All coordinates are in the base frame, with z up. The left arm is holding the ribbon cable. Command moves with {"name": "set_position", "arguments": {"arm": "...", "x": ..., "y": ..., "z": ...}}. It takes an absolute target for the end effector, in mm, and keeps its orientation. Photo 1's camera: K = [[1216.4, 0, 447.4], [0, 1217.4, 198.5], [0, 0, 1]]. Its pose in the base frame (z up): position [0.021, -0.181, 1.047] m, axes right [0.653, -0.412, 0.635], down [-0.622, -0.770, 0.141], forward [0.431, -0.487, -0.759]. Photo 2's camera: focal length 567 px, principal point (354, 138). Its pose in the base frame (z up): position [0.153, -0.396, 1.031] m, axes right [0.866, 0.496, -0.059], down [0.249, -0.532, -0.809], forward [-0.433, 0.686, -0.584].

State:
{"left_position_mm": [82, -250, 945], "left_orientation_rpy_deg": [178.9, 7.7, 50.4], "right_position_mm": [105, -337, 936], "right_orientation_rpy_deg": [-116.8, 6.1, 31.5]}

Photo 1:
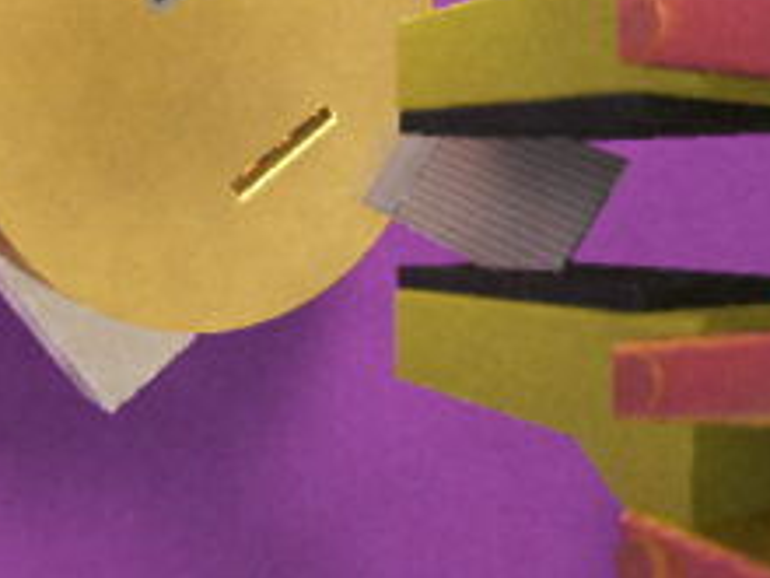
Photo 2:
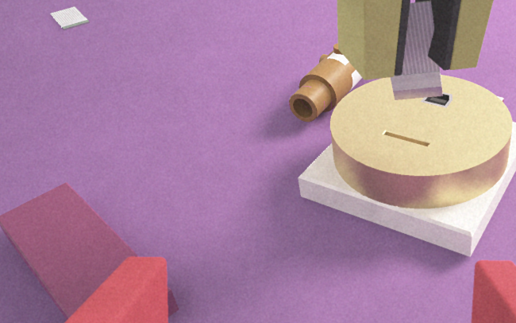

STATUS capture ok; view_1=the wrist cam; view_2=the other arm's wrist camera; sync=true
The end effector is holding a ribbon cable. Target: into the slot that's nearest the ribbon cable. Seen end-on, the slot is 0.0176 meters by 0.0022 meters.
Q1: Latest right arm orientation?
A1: [-116.8, 6.1, 31.5]
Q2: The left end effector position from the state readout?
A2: [82, -250, 945]
